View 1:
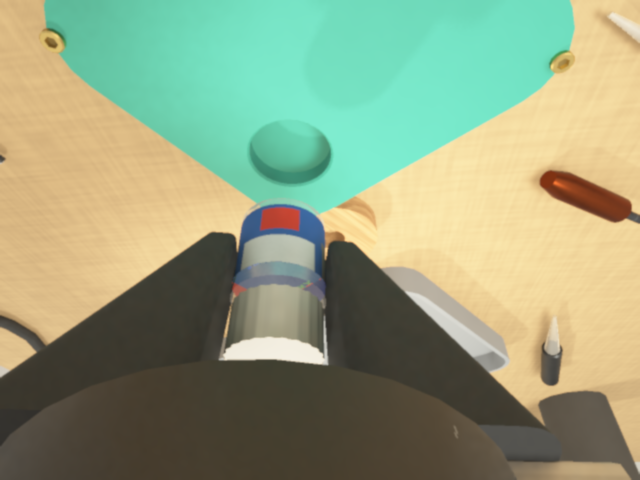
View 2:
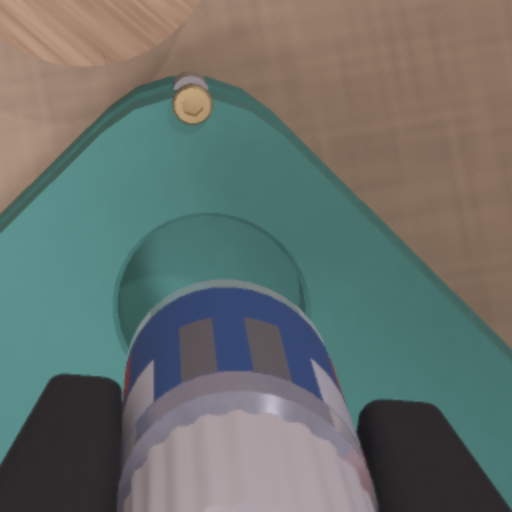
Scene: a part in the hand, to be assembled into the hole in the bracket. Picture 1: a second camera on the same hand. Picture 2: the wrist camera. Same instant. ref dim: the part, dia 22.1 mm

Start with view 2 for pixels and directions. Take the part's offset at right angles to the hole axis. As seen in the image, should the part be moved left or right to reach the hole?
Left

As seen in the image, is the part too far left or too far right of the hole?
Too far right

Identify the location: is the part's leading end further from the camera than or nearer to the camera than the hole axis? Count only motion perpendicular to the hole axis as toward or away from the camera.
Nearer

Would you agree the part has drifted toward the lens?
Yes

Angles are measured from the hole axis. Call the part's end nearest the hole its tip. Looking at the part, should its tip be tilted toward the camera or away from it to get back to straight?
away

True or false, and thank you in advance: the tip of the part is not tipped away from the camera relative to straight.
True

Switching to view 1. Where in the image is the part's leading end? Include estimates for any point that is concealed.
[284, 222]

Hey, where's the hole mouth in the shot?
[290, 156]

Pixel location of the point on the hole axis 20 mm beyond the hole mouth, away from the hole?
[287, 204]

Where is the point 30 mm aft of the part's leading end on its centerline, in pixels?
[277, 321]

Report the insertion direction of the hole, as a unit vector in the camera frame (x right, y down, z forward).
[0.00, -0.79, 0.62]

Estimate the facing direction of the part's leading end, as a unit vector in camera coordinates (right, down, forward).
[0.00, -0.76, 0.65]

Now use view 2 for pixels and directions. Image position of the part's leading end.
[226, 370]

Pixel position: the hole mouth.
[210, 310]

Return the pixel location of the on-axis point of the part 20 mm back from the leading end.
[241, 481]

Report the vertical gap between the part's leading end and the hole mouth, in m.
0.024 m

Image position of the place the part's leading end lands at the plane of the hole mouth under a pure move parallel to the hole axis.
[215, 288]

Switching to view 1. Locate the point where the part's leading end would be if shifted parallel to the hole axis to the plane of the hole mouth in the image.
[288, 163]
